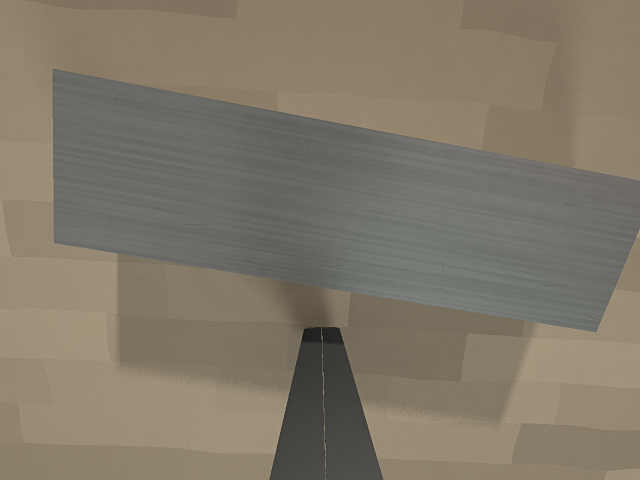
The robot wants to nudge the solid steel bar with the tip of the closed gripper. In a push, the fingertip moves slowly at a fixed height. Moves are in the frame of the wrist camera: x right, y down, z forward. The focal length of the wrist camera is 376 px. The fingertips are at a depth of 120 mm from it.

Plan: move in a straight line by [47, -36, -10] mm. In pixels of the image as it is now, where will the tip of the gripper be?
[481, 224]

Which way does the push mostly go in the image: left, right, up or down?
right

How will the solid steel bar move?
It slides, and turns counterclockwise by about 20° (seen from above).

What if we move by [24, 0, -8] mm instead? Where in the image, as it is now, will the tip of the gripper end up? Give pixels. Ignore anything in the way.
[402, 346]
